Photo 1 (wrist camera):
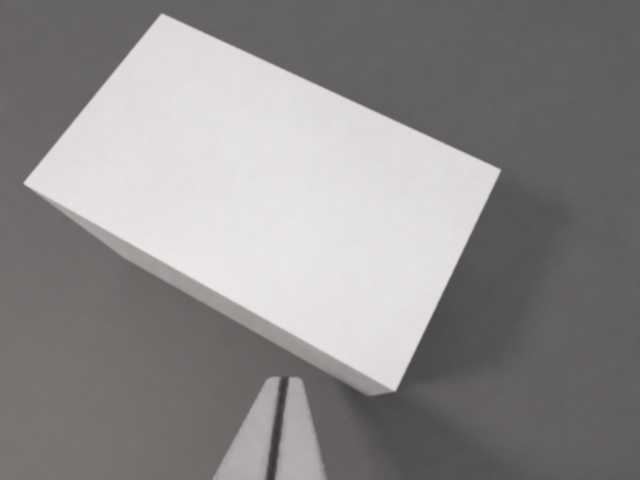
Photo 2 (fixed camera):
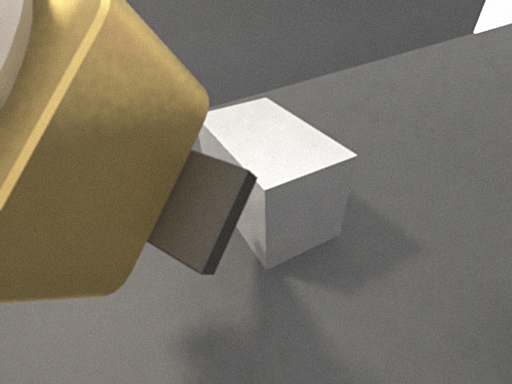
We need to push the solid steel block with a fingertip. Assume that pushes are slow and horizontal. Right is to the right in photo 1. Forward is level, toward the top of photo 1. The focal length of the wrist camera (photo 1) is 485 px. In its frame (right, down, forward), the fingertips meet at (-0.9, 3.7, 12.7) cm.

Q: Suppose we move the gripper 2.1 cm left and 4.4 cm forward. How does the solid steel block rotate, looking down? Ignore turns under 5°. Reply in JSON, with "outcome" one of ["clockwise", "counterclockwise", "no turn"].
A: {"outcome": "clockwise"}
